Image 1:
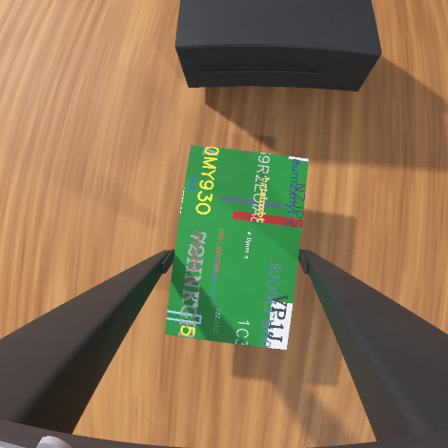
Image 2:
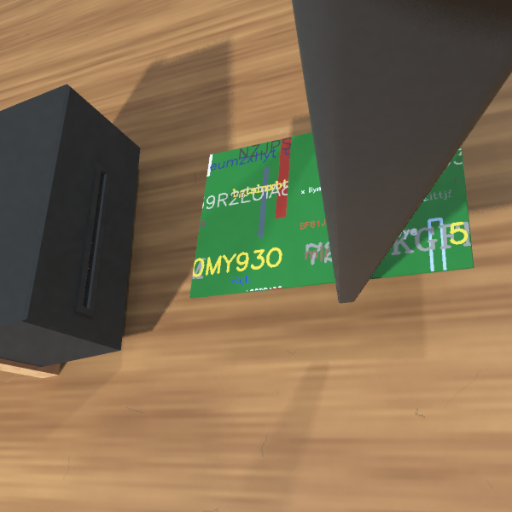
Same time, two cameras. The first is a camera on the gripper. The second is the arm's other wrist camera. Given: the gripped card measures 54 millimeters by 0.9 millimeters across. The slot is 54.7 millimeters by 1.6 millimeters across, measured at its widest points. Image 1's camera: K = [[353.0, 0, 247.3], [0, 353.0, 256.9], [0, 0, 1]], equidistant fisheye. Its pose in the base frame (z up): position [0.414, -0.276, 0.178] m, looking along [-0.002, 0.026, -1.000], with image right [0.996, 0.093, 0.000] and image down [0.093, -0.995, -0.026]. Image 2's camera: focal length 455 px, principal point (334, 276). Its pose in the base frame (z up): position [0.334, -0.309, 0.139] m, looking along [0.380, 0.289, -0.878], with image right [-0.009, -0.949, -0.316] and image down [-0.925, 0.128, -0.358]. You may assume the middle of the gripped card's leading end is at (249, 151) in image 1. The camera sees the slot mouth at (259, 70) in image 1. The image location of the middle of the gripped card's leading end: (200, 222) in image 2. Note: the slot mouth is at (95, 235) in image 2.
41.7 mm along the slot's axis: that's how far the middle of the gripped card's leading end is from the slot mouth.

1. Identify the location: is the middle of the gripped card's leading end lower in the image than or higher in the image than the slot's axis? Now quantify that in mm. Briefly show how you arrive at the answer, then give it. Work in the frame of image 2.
Tip at (200, 222), slot at (95, 235)
Gap along the axis ≈ 41.7 mm
Pushed straight in, it lands at (100, 250)
Its miss has a component of 15.9 px down in the image
Scale that way ≈ 2.86 px/mm
Offset = 15.9 / 2.86 = 5.6 mm
Final answer: 5.6 mm lower
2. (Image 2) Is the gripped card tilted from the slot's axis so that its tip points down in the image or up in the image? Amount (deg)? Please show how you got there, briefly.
Tip at (200, 222)
50 mm back along its center line: (341, 198)
If it were straight, that would be at (341, 182)
The difference has a component of 14.7 px down in the image
At about 3.32 px/mm, that's 14.7 / 3.32 = 4.4 mm
Its rear end leans asin(4.4 / 50) = 5° that way, so its tip points up in the image
Final answer: 5° up
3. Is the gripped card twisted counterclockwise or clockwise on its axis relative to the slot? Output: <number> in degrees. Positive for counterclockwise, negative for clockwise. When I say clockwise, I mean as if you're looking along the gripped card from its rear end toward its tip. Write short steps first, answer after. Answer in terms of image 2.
Across its tip, its midline runs from (190, 293) to (209, 158)
Matched to the slot, that would run from (190, 293) to (209, 158)
So it's rolled about 0°
Final answer: 0
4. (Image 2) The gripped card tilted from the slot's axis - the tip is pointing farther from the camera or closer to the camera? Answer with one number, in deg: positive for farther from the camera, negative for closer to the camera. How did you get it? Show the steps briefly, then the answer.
Tip at (200, 222)
50 mm back along its center line: (341, 198)
If it were straight, that would be at (341, 182)
The difference has a component of 2.9 px closer to the camera
At about 0.65 px/mm, that's 2.9 / 0.65 = 4.5 mm
Its rear end leans asin(4.5 / 50) = 5° that way, so its tip points farther from the camera
Final answer: +5
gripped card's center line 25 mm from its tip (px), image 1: (242, 204)
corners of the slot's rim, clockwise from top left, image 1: (204, 70), (314, 71), (314, 73), (204, 72)
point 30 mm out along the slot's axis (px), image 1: (260, 125)
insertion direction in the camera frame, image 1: [0.00, -1.00, 0.03]
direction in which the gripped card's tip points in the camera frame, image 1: [0.12, -0.99, 0.04]
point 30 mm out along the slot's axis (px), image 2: (166, 214)
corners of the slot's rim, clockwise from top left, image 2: (102, 173), (105, 175), (88, 305), (84, 303)
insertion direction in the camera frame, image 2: [-0.94, 0.21, 0.25]
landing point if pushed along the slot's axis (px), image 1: (249, 73)
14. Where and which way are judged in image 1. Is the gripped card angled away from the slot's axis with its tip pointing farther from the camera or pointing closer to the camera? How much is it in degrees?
1° farther
